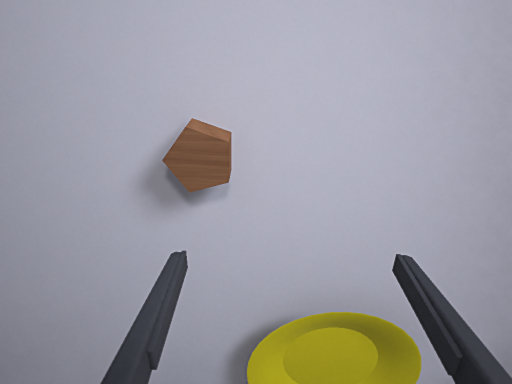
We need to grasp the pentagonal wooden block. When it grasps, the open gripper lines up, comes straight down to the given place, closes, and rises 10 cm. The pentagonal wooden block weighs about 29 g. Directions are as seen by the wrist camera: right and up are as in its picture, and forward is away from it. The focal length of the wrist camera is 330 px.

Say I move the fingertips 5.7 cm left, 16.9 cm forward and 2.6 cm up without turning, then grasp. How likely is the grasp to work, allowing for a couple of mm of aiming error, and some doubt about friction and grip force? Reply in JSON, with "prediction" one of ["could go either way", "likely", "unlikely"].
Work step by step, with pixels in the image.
Open fingertips: (161, 185) and (238, 186)
Their height above the table: 1.5 cm
Way in: clear.
The fingers overlap it by 1.1 cm from their tips.
They only catch its edge, so the first finger pushes it aside.
Answer: {"prediction": "unlikely"}

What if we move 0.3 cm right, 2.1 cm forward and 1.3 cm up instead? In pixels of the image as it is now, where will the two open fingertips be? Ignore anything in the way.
(206, 211) and (376, 214)
